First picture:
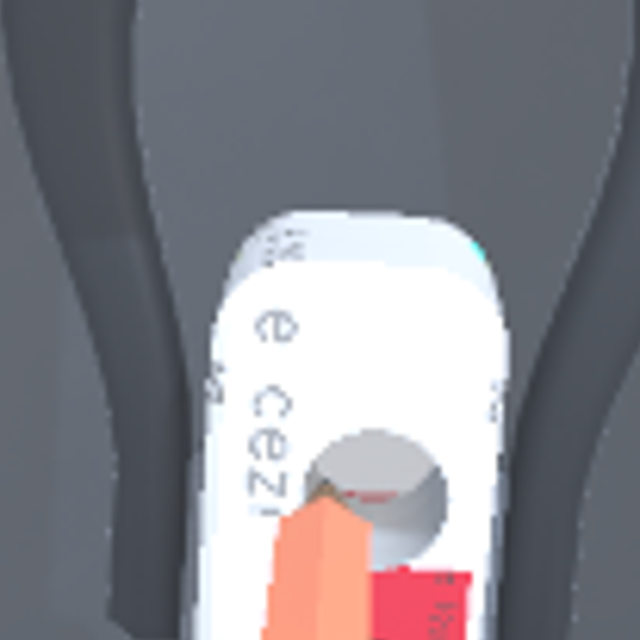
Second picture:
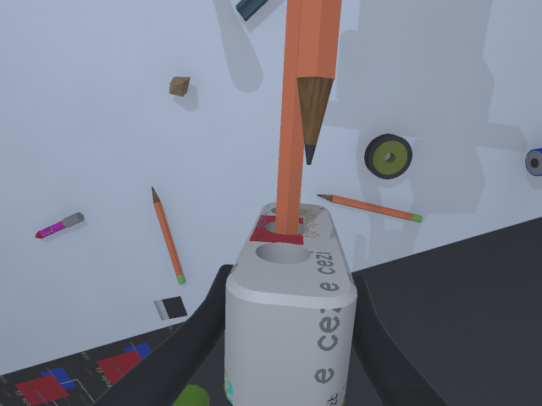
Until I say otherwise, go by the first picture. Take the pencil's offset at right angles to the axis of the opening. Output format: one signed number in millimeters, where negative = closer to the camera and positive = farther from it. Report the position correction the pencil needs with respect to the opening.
8.2
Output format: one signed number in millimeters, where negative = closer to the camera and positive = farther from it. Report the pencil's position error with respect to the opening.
-8.2
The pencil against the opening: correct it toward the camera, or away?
away
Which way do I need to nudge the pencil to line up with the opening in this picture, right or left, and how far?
Right, 4.0 mm
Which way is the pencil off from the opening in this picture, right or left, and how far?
Left, 4.0 mm
